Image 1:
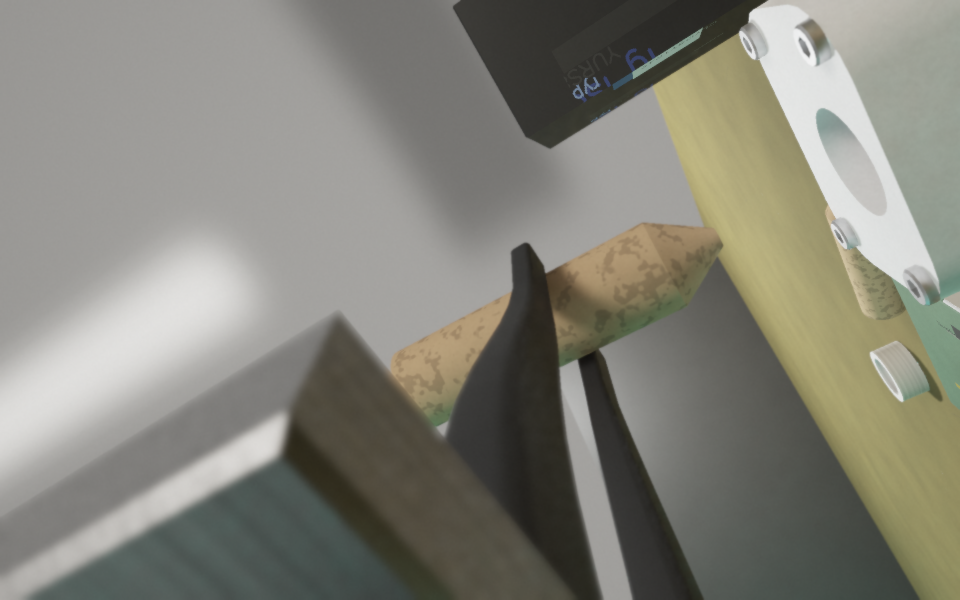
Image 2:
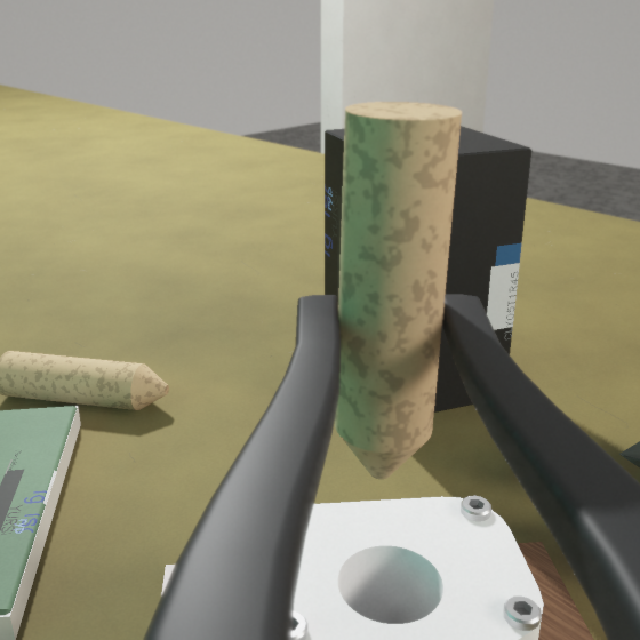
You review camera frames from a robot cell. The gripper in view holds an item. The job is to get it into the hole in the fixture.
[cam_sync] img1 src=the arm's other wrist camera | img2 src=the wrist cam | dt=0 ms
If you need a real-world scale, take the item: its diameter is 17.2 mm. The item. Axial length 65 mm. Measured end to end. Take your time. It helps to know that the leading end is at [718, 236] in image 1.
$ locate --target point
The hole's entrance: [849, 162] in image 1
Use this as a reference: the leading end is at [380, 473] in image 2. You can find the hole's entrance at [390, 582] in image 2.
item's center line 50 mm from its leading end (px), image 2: [396, 207]
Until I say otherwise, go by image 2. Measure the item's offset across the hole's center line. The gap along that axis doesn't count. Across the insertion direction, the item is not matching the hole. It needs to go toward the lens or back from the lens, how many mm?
Toward the lens, 2.8 mm.
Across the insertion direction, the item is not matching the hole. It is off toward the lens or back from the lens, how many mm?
Back from the lens, 2.8 mm.
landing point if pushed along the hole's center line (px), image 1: [846, 169]
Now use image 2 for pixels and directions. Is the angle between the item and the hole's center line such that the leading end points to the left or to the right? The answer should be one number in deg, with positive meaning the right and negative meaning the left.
-1
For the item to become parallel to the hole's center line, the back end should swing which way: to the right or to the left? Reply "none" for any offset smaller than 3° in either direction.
none
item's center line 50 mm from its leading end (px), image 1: [478, 357]
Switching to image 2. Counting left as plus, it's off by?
2.7 mm
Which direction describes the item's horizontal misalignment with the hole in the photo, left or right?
Left
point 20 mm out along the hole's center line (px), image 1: [732, 224]
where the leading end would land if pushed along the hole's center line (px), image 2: [376, 570]
